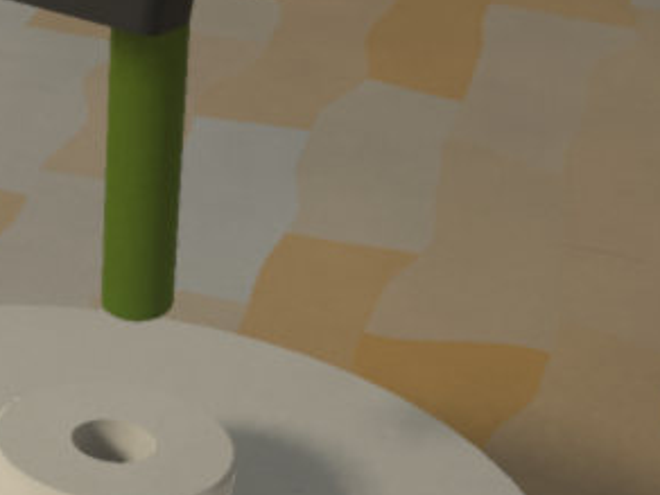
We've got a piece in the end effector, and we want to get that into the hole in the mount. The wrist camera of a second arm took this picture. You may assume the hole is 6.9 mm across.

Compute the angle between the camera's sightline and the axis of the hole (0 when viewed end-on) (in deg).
60°
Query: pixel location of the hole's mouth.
(113, 440)
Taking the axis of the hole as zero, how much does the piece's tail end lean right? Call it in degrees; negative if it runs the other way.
-5
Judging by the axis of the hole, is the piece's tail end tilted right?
no
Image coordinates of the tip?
(137, 300)
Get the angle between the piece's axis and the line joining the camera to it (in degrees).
54°
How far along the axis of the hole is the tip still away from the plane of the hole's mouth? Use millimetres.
11.7 mm
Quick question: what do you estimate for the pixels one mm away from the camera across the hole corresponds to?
6.2
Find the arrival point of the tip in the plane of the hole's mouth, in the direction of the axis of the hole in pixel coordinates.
(118, 427)
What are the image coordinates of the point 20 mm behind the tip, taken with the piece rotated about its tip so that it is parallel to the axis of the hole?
(173, 58)
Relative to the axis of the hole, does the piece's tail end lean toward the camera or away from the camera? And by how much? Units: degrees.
toward, 10°
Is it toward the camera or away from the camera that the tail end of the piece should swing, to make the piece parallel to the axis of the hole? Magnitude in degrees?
away, 10°
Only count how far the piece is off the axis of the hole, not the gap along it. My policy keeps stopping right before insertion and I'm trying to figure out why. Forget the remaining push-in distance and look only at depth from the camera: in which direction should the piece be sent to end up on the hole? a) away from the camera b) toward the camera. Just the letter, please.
b
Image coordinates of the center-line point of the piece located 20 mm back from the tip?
(147, 78)
